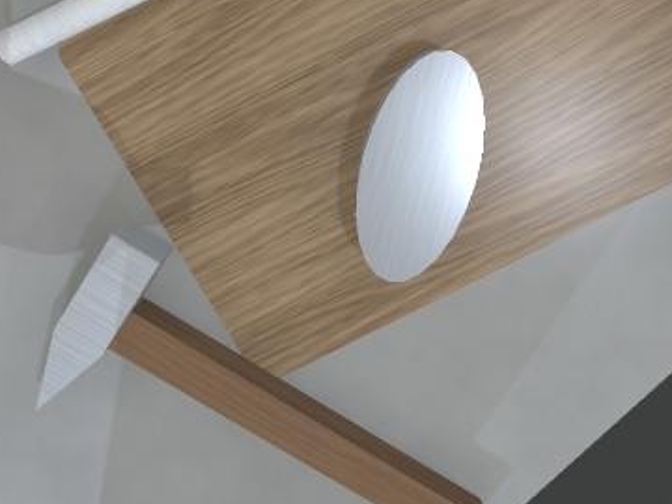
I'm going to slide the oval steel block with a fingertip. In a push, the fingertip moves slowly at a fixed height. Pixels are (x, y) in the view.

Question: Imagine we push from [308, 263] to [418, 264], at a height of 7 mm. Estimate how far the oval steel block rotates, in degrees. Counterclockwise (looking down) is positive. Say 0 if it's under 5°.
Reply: 25

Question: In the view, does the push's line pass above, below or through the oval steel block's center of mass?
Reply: Below it

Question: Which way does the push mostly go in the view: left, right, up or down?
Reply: right
